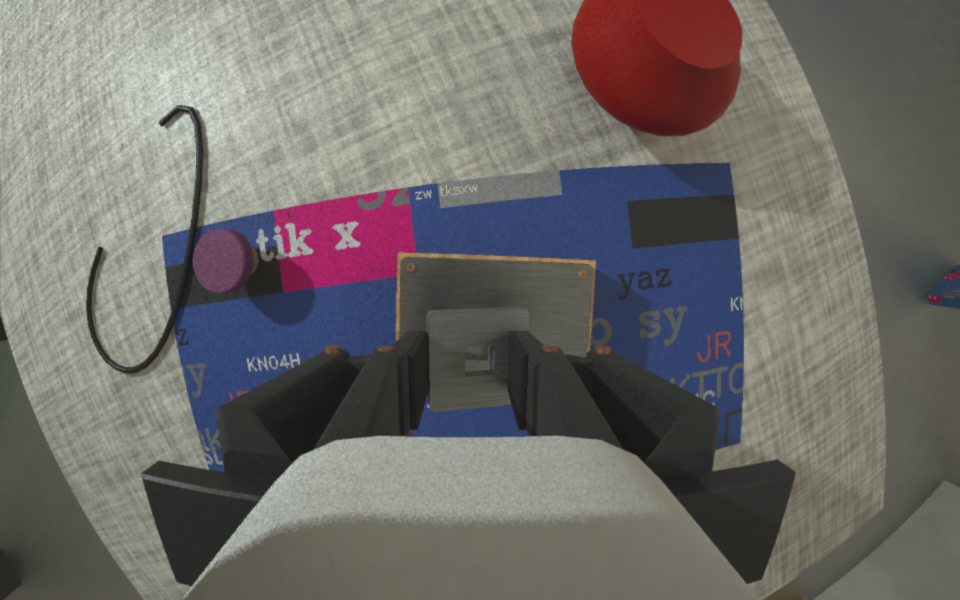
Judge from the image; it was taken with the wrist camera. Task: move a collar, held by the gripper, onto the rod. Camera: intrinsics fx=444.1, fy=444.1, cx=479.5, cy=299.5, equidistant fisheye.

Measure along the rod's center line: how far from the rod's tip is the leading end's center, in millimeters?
Hard to tell when looking along the axis: roughly 3 to 22 mm. A side view would settle it.
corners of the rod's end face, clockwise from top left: (463, 334), (489, 335), (487, 360), (462, 359)
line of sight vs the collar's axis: 23°
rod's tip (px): (475, 347)

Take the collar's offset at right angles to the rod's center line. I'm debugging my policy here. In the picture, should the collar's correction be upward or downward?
Upward

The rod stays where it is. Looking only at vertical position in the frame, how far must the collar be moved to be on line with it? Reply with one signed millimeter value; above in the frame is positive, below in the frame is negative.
+1.4 mm

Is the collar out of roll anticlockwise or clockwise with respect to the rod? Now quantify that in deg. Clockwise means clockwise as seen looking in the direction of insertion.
anticlockwise, 2°

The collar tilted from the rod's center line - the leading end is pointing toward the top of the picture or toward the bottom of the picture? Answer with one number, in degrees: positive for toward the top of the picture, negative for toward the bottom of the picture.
4
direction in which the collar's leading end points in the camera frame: [-0.27, -0.17, 0.95]
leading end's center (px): (475, 356)
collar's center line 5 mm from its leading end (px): (479, 360)
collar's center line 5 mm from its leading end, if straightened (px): (475, 359)
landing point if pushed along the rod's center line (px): (475, 351)
